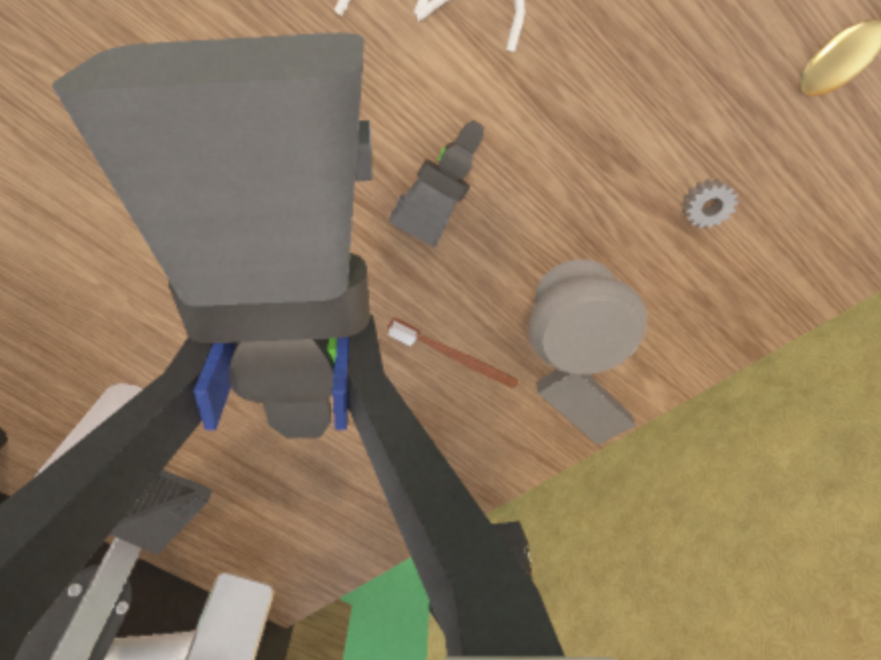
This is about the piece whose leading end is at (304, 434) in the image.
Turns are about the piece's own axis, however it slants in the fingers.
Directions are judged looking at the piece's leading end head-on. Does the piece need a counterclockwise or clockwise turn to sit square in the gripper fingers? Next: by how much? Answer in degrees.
counterclockwise, 0.5°

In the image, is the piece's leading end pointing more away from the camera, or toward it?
away
